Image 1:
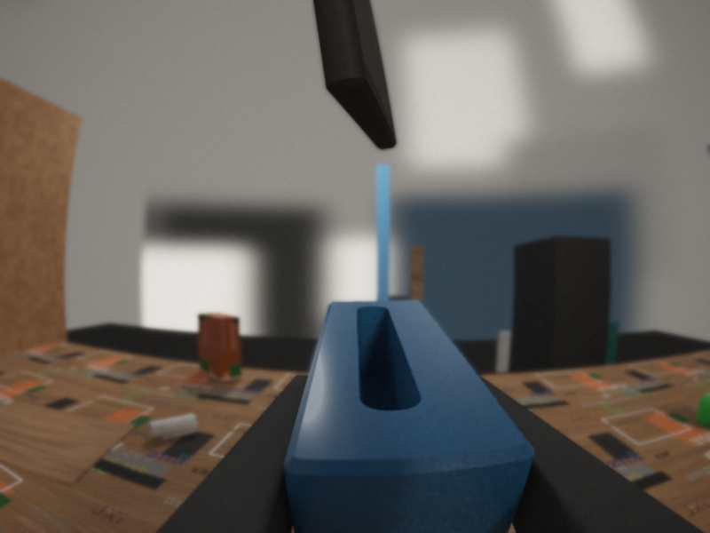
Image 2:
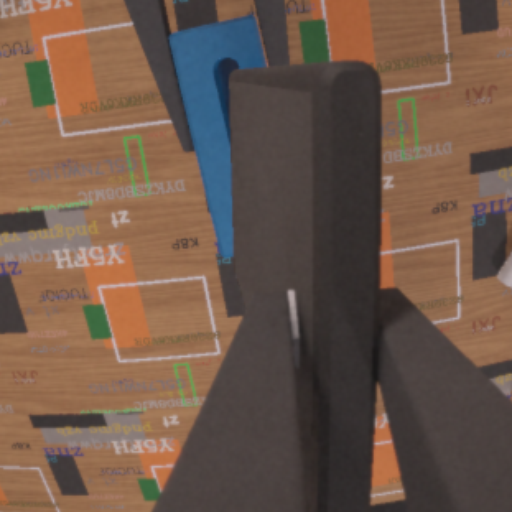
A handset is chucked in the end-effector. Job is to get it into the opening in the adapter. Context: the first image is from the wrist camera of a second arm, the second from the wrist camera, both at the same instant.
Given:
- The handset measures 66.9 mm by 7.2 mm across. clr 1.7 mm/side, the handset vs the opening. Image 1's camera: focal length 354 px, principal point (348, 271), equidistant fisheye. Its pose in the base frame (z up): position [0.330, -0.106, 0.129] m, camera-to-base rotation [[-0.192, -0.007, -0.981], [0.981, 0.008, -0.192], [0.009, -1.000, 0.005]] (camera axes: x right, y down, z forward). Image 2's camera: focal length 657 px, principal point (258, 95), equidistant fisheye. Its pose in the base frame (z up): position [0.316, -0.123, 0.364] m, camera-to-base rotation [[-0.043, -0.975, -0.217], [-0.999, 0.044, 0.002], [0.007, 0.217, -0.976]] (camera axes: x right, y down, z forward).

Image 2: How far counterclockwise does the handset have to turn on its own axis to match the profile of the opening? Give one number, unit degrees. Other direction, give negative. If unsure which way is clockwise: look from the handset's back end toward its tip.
12
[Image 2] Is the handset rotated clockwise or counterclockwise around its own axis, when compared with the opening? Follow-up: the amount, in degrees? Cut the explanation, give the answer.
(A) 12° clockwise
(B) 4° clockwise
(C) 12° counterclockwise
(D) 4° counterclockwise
A
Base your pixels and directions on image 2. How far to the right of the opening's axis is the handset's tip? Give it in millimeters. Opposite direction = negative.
1
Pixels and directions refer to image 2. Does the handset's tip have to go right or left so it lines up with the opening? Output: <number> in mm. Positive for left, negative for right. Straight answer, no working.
1
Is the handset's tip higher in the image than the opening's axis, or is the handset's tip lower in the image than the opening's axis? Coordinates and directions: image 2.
lower
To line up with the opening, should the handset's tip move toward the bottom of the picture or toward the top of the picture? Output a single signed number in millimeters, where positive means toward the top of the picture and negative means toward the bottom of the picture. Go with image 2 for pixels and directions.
2
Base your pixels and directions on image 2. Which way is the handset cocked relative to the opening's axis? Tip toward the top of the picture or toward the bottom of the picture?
down
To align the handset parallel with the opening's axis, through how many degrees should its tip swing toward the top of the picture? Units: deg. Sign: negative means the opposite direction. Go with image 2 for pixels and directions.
2
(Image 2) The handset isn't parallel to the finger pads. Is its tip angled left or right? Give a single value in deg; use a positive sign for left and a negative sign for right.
7
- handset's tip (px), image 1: (373, 128)
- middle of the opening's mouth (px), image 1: (378, 339)
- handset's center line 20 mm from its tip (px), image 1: (362, 59)
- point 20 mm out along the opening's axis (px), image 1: (379, 261)
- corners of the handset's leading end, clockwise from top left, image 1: (331, 91), (360, 85), (394, 148), (380, 150)
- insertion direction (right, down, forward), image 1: [0.01, 0.99, 0.15]
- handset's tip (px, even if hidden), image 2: (242, 174)
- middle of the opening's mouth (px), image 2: (243, 144)
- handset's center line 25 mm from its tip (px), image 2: (250, 187)
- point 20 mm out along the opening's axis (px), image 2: (241, 151)
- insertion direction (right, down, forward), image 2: [0.01, -0.06, 1.00]
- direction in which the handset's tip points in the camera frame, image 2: [-0.12, -0.03, 0.99]
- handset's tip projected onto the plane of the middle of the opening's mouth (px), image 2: (246, 149)
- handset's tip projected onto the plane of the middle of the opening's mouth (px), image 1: (375, 336)
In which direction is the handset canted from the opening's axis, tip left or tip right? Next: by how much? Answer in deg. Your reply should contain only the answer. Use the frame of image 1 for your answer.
7° right
